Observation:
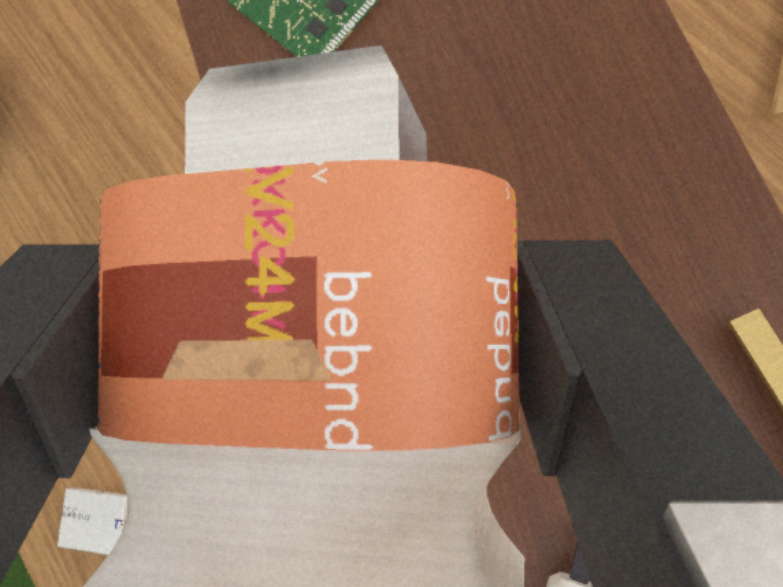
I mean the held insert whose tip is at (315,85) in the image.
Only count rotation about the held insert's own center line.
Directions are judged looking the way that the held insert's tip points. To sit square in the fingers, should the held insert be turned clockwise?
Yes
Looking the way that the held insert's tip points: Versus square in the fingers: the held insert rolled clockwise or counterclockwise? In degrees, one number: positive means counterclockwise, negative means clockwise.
+14
